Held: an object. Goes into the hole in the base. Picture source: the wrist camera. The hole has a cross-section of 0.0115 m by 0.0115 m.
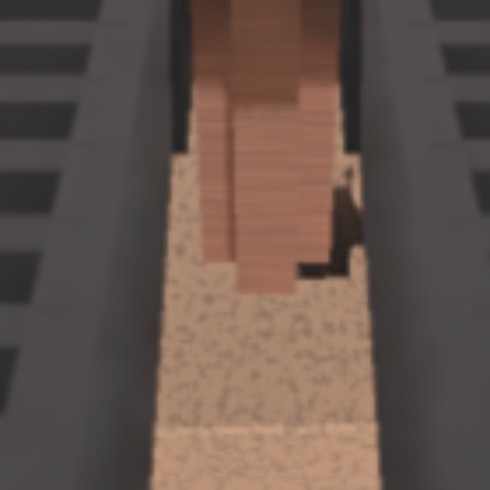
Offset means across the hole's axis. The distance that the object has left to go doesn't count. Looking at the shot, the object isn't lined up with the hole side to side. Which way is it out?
Left

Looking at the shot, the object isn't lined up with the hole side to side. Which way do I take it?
Right

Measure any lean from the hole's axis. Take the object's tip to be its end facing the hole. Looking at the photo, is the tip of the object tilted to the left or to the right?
To the left.

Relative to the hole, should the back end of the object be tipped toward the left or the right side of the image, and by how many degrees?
Toward the left side, 11 degrees

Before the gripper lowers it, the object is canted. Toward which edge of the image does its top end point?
Right

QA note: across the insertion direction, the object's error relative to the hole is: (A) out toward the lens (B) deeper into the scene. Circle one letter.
A

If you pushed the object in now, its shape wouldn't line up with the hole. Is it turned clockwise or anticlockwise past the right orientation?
It's turned anticlockwise past it.
